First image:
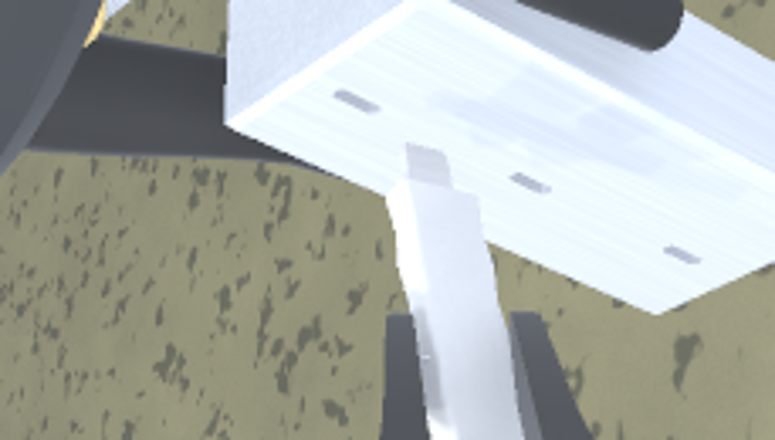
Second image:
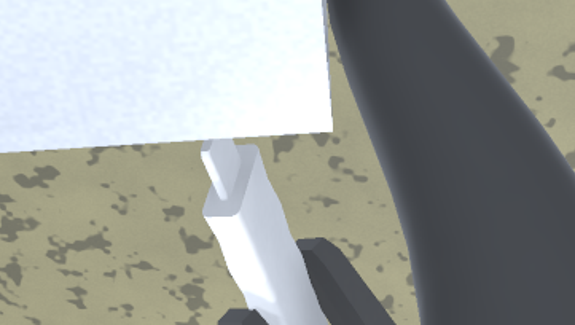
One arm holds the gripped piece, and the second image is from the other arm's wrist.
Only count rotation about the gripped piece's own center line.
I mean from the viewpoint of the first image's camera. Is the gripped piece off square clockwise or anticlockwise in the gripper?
Clockwise
